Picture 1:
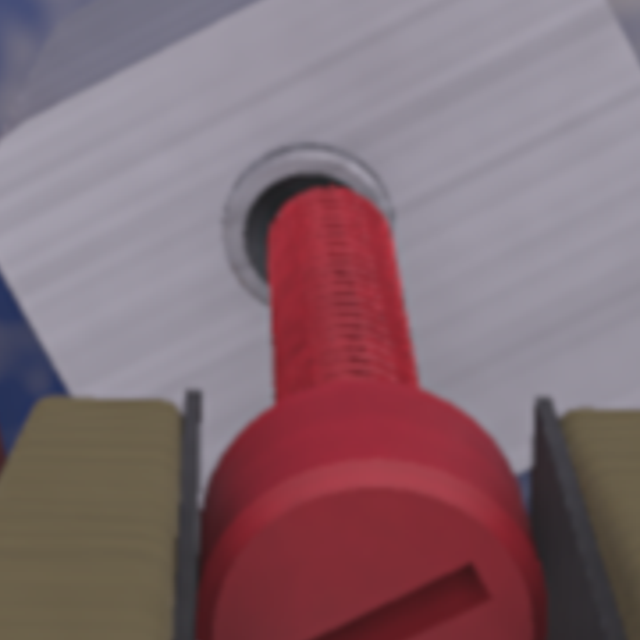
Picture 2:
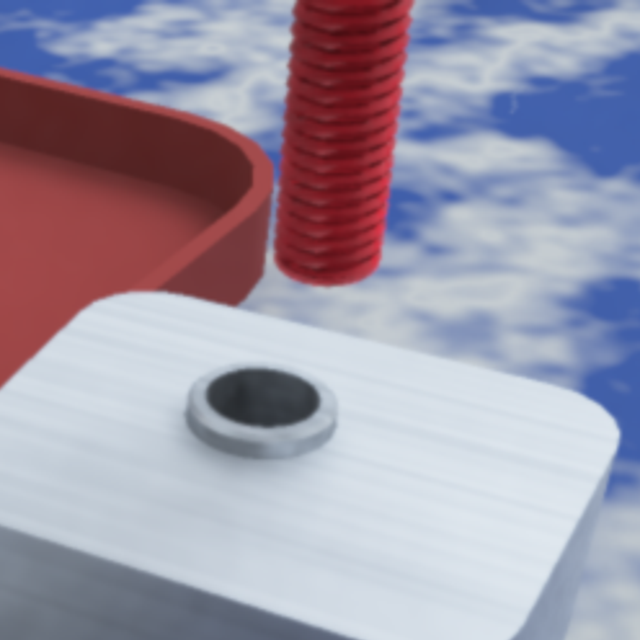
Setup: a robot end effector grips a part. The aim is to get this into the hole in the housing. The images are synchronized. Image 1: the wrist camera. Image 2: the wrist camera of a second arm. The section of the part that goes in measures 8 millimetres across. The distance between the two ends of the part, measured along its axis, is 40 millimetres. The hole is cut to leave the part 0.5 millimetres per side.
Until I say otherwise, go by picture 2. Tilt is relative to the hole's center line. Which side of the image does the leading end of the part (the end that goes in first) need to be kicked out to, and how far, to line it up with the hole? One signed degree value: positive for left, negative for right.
2°
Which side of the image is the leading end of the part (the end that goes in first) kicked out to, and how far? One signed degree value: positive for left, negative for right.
-2°
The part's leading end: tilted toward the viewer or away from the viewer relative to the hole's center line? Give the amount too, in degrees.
4 deg away
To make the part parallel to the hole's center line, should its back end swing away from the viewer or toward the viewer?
away
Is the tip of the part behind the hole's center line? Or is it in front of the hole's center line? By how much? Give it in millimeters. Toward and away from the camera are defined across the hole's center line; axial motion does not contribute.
2 mm behind
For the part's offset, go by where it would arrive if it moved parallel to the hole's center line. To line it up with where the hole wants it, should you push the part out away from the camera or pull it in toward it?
Pull in
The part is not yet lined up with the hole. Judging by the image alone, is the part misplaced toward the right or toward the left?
Toward the right
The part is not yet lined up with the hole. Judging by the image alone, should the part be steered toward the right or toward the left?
Toward the left
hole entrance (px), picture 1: [308, 235]
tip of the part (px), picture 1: [330, 244]
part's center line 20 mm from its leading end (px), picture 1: [348, 404]
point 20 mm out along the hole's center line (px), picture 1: [310, 356]
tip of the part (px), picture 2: [326, 261]
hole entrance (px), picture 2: [262, 397]
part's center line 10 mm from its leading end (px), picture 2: [338, 137]
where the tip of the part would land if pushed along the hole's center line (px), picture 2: [308, 391]
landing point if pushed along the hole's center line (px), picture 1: [328, 185]
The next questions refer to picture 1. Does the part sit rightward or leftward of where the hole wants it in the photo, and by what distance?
Rightward, 1 mm
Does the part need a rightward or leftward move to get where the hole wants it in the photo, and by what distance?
Leftward, 1 mm
